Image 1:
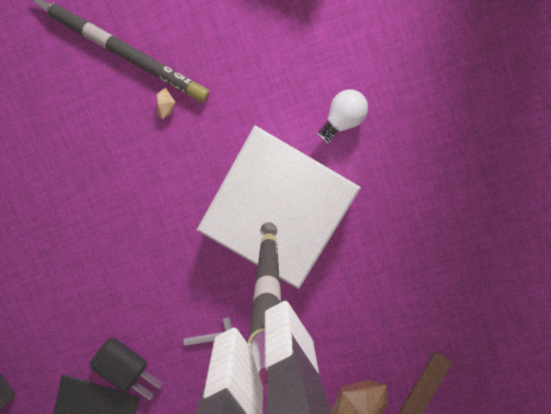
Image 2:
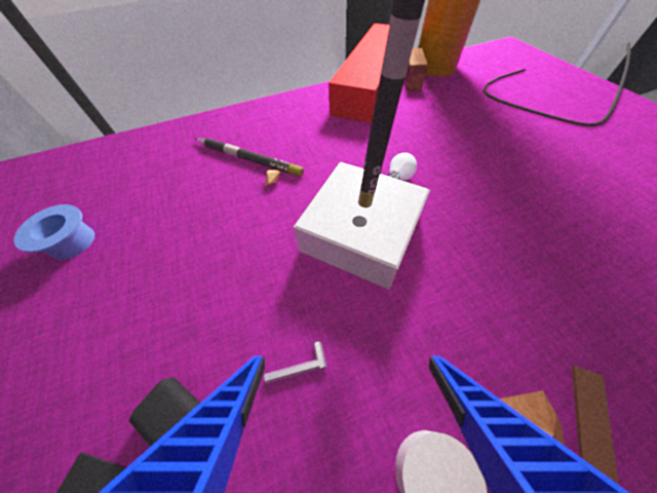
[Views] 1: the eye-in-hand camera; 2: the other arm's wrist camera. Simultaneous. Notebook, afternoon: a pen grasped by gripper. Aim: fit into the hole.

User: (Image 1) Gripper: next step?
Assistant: Swing the pen's rear end 3.5° left, pivoting on its leading end. Move the pen 1.7 mm left and 2.4 mm up in the image. Then push it straight in.
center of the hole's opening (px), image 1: (268, 230)
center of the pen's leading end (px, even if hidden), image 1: (269, 241)
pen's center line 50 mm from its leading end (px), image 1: (268, 266)
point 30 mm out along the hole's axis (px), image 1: (265, 240)
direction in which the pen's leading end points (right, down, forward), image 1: [-0.01, -0.15, 0.99]
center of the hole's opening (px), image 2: (359, 221)
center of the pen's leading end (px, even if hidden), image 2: (364, 203)
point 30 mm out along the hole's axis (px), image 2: (362, 192)
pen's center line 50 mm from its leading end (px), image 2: (379, 136)
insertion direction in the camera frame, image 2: [0.03, 0.55, 0.84]
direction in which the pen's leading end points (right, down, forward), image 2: [-0.03, 0.54, 0.84]
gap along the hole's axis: 21.9 mm
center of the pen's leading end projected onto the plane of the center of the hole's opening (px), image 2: (362, 223)
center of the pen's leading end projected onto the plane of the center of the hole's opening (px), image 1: (271, 234)
